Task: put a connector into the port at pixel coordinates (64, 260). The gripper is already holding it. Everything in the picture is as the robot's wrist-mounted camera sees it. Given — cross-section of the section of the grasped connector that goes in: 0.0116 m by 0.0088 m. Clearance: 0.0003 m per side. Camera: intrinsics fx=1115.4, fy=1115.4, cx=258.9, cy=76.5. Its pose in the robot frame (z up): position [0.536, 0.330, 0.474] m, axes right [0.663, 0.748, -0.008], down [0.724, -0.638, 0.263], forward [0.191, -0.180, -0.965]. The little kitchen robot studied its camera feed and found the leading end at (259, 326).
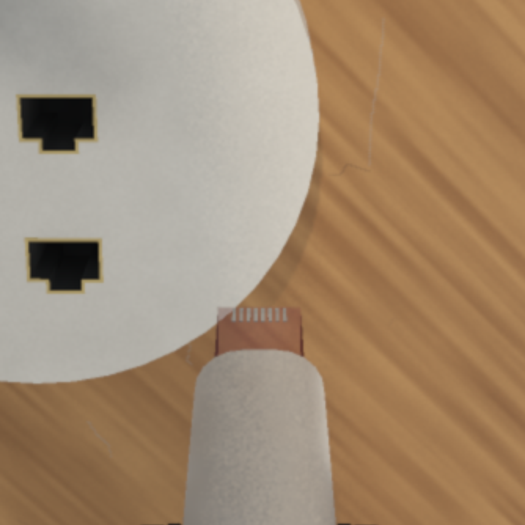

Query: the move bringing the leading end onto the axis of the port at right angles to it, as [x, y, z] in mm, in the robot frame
[-17.7, -30.2, 0.0]
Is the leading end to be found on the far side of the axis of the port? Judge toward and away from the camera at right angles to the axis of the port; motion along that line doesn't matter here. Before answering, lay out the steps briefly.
Leading end at (259, 326), port at (64, 260)
Gap along the axis ≈ 36.7 mm
Pushed straight in, it lands at (261, 224)
Its miss has a component of 76.8 px towards the camera
Scale that way ≈ 5.32 px/mm
Offset = 76.8 / 5.32 = 14.4 mm
Final answer: No
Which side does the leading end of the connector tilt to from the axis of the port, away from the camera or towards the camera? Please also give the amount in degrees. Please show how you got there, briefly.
If it were straight, the connector would be seen about 28° from end-on
It's seen about 33° from end-on
Its tail end leans 33 - 28 = 5° away from the camera, so its leading end points towards the camera
Final answer: 5° towards
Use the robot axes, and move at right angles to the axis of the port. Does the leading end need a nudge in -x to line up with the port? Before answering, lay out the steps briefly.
Move right ≈ -31.9 mm, along [0.82, 0.58, 0.00]
Move away from the camera ≈ 14.4 mm, along [0.58, -0.82, 0.00]
x: -31.9 × 0.82 + 14.4 × 0.58 = -17.8 mm
Final answer: Yes
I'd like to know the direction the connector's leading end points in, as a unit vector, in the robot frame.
[-0.08, 0.06, -1.00]
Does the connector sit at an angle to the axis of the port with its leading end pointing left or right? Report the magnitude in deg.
2° left
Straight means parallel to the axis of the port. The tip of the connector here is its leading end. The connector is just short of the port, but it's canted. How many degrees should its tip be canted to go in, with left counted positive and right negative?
-2°
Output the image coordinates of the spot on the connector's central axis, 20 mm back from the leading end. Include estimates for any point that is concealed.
(259, 417)
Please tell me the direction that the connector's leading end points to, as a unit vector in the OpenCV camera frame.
[0.00, -0.35, 0.94]
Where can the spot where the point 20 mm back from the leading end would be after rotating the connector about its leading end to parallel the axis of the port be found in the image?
(258, 403)
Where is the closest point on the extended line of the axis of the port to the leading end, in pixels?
(18, 368)
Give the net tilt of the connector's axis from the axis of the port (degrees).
6
